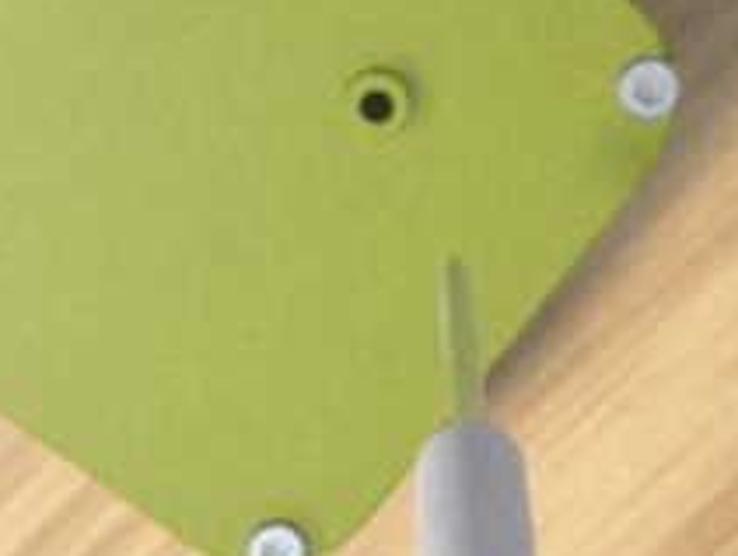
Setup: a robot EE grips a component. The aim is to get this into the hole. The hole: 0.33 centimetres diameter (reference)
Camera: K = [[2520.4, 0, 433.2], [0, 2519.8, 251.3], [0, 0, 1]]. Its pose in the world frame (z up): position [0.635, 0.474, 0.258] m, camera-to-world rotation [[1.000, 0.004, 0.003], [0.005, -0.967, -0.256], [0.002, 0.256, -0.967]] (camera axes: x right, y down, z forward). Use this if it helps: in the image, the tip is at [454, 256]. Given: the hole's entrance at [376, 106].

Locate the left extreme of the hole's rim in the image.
[358, 106]
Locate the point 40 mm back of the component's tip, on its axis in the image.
[471, 482]
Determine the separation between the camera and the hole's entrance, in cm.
23.3 cm
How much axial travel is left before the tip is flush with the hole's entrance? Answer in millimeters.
Hard to tell from nearly end-on: about 15 to 39 mm. A look from the side would help.
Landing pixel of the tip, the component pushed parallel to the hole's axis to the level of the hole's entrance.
[452, 201]
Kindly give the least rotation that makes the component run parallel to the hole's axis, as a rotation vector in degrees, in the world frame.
[-9, -1, 0]
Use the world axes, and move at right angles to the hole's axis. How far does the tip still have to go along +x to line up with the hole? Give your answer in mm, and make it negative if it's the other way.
-7.1
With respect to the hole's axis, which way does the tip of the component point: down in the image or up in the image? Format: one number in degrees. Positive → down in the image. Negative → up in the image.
-8.7
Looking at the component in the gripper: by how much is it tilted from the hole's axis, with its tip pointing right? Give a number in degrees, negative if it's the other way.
-1.2
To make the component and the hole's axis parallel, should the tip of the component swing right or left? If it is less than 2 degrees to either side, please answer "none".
none
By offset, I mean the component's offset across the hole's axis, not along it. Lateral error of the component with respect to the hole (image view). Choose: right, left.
Right
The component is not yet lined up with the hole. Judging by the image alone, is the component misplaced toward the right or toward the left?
Toward the right
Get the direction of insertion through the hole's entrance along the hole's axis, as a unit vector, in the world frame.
[0.00, 0.00, -1.00]
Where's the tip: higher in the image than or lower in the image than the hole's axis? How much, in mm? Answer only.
lower, 9.0 mm
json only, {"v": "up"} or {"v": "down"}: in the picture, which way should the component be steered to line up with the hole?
{"v": "up"}
